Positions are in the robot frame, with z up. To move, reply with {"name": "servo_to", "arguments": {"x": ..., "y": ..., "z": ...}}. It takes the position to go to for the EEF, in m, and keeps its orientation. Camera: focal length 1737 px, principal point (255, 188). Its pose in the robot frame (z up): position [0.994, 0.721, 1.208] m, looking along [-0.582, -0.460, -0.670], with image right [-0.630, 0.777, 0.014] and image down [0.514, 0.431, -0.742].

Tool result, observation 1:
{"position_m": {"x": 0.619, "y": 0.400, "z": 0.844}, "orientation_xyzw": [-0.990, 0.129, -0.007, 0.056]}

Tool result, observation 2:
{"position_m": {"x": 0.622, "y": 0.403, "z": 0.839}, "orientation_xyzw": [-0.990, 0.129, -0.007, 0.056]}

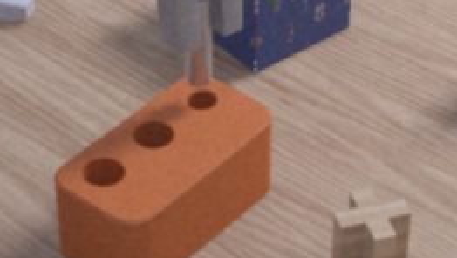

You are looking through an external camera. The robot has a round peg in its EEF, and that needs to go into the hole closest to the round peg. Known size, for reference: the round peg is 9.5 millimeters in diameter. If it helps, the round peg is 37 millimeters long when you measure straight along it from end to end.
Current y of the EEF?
0.403 m
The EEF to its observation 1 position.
{"name": "servo_to", "arguments": {"x": 0.619, "y": 0.400, "z": 0.844}}
